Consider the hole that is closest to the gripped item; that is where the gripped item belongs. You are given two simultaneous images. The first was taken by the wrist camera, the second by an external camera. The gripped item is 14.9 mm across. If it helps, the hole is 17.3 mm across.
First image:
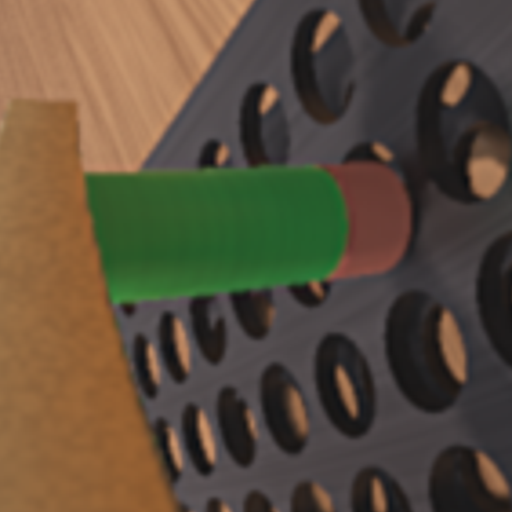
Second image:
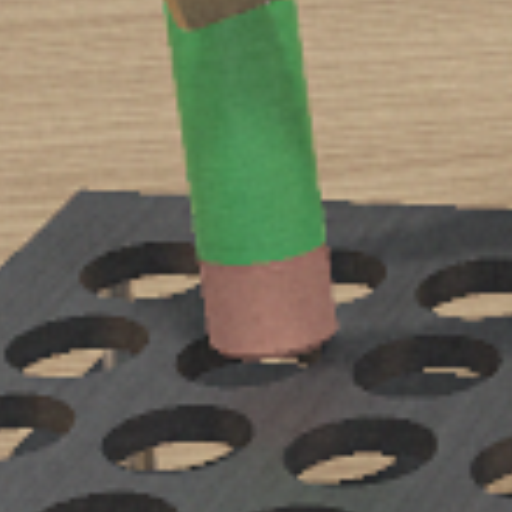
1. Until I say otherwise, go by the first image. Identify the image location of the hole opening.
(371, 203)
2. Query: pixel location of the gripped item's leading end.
(378, 217)
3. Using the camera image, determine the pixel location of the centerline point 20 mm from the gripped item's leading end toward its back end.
(256, 227)
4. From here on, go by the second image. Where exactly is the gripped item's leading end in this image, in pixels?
(274, 342)
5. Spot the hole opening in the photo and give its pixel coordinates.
(248, 355)
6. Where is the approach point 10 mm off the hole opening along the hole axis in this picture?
(238, 275)
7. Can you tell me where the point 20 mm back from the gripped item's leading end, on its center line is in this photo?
(252, 173)
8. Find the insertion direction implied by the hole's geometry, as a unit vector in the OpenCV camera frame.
[0.11, 0.84, 0.53]
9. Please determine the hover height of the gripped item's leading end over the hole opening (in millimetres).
1.0 mm
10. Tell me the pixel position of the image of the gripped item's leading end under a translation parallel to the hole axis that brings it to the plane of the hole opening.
(275, 350)
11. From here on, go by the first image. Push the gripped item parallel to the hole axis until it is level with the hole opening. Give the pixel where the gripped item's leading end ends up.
(384, 215)
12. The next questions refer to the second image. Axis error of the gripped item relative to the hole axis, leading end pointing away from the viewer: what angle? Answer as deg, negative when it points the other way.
-7
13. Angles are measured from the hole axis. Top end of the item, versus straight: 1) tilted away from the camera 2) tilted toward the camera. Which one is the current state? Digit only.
1
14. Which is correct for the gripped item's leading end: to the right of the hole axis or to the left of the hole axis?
Right
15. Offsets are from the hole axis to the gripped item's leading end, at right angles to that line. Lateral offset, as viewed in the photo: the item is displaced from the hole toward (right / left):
Right
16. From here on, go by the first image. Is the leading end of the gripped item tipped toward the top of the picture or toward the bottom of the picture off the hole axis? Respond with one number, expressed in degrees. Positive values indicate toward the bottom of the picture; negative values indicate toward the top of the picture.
5
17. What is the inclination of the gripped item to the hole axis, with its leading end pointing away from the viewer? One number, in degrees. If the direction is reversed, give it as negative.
5
